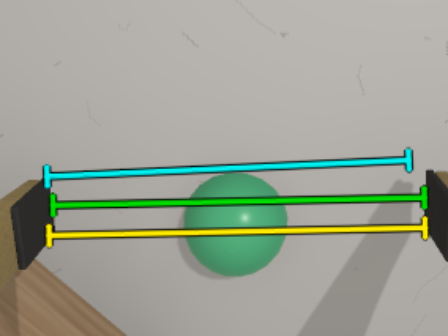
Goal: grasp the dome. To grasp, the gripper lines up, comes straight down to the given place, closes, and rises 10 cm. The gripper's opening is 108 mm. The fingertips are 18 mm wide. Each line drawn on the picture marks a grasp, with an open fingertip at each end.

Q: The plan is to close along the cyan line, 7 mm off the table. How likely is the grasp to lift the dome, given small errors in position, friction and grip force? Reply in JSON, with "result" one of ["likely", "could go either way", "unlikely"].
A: {"result": "unlikely"}
